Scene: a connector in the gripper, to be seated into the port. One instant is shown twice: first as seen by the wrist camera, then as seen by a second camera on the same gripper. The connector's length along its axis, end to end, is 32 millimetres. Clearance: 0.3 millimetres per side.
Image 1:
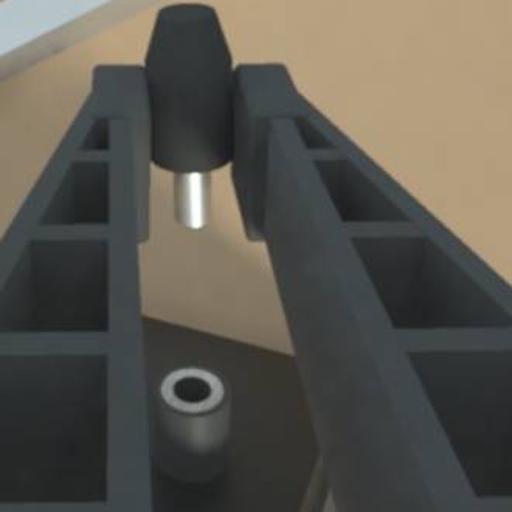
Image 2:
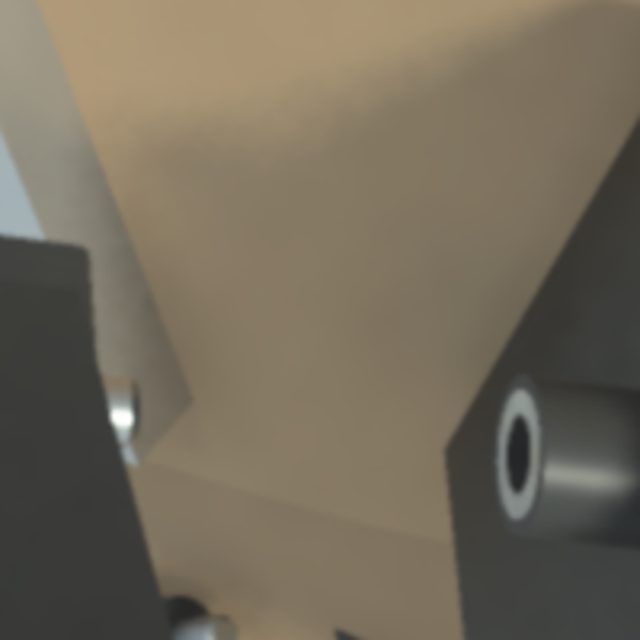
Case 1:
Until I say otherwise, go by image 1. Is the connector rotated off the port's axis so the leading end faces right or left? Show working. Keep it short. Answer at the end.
Leading end at (193, 222)
30 mm back along its center line: (187, 27)
If it were straight, that would be at (194, 27)
The difference has a component of 7.8 px left
At about 7.34 px/mm, that's 7.8 / 7.34 = 1.1 mm
Its tail end leans asin(1.1 / 30) = 2° that way, so its leading end points right
Answer: Right
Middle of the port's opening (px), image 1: (192, 389)
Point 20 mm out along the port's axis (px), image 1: (192, 277)
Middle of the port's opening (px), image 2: (519, 454)
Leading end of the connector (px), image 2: (137, 412)
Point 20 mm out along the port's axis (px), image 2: (262, 422)
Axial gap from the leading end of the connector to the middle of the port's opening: 29.7 mm
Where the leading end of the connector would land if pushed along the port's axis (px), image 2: (521, 459)
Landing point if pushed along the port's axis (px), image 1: (192, 393)
